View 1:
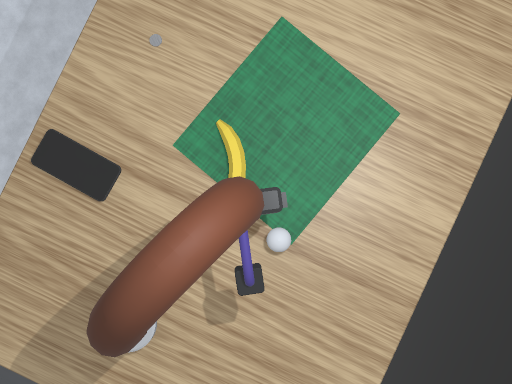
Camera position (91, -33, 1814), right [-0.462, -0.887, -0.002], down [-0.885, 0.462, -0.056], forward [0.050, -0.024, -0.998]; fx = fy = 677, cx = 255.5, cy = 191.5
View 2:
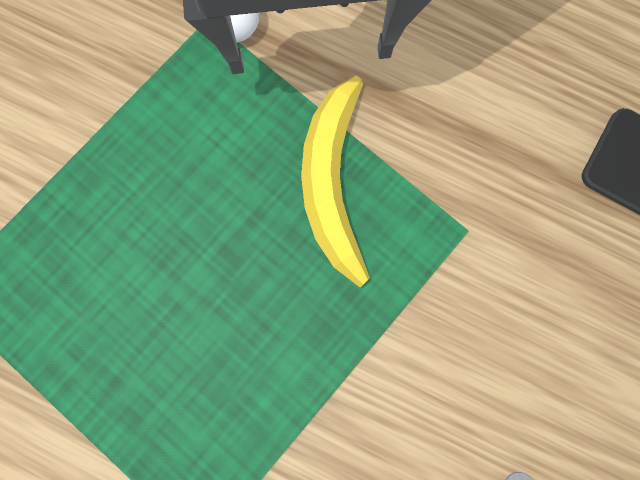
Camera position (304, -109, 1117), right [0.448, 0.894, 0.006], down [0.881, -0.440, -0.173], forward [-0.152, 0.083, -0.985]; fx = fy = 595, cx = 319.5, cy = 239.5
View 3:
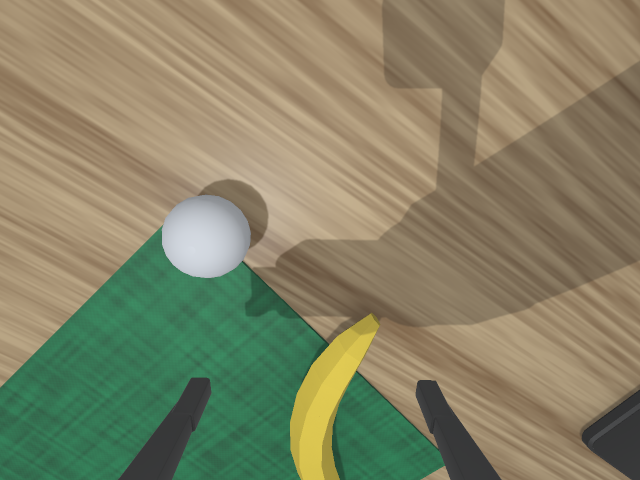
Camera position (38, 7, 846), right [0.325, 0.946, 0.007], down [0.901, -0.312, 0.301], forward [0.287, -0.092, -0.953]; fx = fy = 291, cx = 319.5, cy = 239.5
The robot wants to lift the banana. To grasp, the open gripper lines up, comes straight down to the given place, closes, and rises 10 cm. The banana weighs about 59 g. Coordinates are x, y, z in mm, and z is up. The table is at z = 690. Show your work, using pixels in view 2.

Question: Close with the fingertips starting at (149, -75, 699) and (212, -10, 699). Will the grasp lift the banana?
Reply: Open fingertips: (263, 131) and (381, 168)
Their height above the table: 9 mm
Way in: clear.
The fingers overlap it by 15 mm from their tips.
Width at the pads: 28 mm
Once gripped, the pads press on it about 5° from head-on.
Weight: about 59 g
Center of mass: (330, 176), 21 mm horizontally from the middle of where it's gripped
The pads can hold that.
Answer: Yes
